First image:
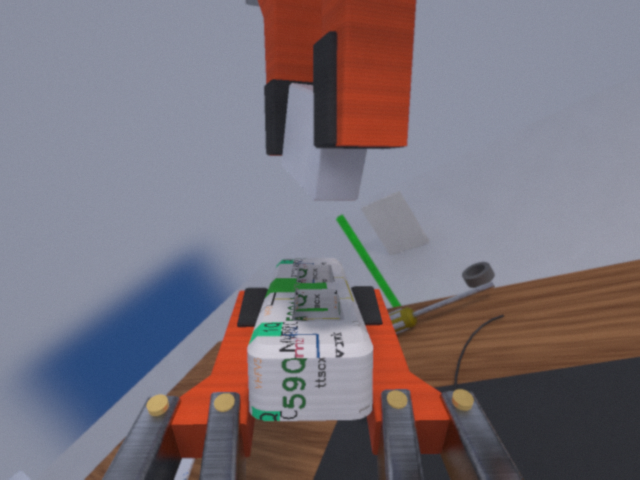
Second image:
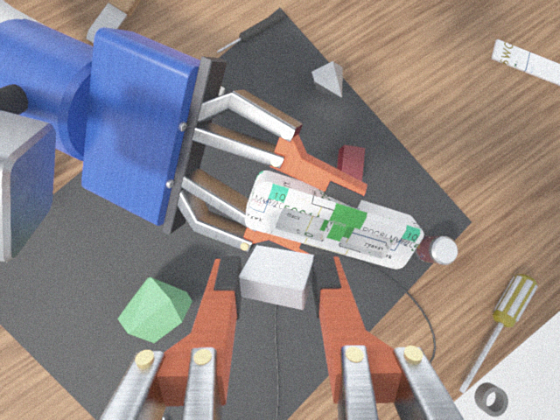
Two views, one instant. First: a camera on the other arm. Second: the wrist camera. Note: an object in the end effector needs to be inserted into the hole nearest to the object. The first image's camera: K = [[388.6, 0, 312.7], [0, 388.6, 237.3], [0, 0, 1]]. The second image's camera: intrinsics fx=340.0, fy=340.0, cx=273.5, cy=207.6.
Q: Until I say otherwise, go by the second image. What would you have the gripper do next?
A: Tilt the object's back end 18 deg right, pivoting on its leading end. Twist it 20 deg clockwise, as seen from its back end. Shift the object 10 mm right and 6 mm away from the camera. Then slide it straight in.

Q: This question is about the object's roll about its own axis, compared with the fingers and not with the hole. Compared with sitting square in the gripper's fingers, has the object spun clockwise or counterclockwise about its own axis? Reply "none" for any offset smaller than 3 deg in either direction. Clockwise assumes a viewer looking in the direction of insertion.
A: none

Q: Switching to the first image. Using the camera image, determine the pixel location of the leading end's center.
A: (316, 182)

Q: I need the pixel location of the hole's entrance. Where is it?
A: (317, 303)

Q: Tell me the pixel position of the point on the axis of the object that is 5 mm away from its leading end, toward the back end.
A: (319, 161)

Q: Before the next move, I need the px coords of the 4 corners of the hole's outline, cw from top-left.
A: (295, 289), (337, 289), (345, 320), (291, 321)

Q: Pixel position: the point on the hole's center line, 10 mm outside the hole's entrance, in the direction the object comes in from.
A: (316, 267)

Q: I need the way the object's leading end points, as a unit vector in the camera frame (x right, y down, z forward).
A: [-0.13, 0.89, 0.43]

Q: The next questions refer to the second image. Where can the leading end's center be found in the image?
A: (285, 259)

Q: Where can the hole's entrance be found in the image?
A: (304, 225)

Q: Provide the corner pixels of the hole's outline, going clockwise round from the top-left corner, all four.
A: (283, 206), (334, 221), (323, 242), (274, 228)

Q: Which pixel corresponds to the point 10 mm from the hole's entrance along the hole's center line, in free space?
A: (306, 236)

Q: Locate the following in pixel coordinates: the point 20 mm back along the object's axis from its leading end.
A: (270, 293)

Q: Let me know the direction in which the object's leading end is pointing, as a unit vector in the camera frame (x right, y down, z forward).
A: [0.30, -0.49, 0.82]

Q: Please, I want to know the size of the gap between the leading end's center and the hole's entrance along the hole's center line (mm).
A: 33 mm

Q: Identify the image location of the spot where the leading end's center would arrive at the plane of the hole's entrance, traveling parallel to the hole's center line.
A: (282, 218)

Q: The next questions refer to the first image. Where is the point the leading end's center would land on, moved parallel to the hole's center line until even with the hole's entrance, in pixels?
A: (317, 318)

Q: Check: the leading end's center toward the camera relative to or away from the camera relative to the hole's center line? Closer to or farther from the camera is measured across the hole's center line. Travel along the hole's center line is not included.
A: Toward

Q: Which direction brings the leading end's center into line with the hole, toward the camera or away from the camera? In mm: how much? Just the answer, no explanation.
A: Away, 12 mm

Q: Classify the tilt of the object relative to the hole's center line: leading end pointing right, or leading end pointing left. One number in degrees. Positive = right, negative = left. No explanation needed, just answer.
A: -8
